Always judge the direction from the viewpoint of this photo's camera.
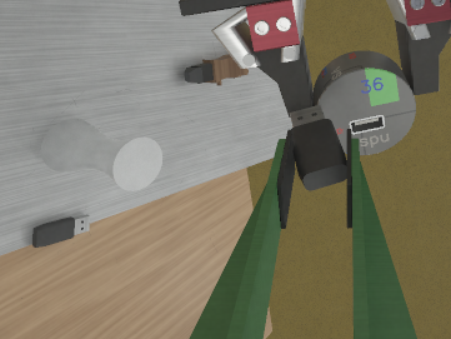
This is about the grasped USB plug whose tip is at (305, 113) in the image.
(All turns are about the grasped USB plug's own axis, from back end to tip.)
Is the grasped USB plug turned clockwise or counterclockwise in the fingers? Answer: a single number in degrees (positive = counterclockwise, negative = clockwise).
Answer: +8.4
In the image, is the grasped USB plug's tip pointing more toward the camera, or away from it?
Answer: away
